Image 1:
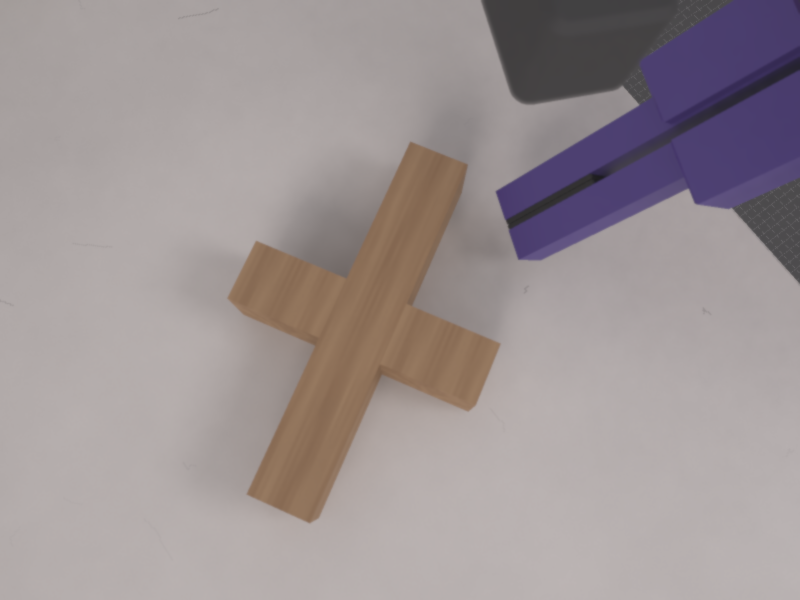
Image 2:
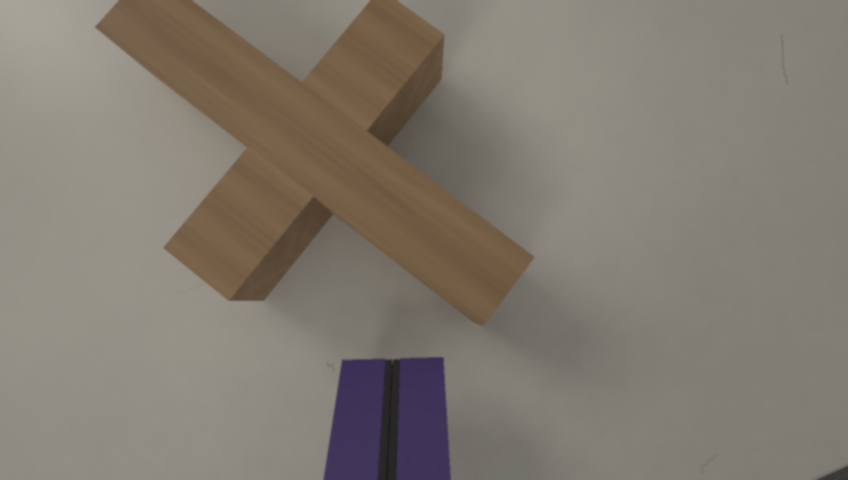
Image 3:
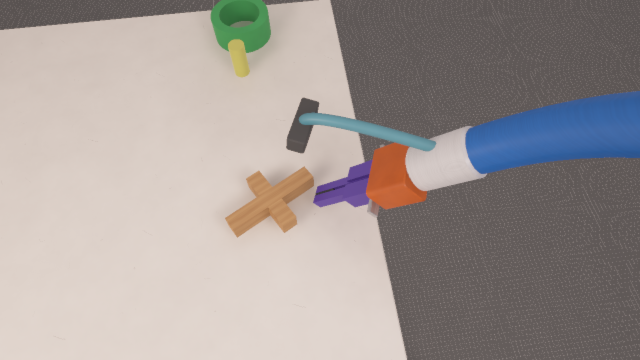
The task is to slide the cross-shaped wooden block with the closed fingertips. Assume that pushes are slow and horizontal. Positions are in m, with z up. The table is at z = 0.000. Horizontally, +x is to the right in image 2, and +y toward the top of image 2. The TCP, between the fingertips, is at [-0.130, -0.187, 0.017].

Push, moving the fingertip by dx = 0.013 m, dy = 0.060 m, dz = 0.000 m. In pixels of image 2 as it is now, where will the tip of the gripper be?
[439, 173]

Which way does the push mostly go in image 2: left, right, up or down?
up

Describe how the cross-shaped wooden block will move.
It slides, and turns counterclockwise by about 30° (seen from above).

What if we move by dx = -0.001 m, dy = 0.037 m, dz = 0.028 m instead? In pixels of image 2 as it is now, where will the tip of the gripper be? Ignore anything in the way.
[383, 238]

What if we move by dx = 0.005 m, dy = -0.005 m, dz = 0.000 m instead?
[410, 394]
